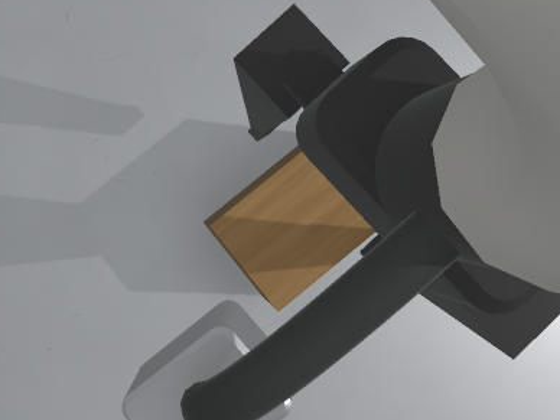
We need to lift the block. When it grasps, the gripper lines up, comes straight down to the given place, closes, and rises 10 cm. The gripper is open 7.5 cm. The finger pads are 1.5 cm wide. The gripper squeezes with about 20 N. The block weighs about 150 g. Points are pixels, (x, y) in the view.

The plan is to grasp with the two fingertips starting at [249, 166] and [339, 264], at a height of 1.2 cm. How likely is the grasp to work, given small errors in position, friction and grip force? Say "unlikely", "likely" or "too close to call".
likely
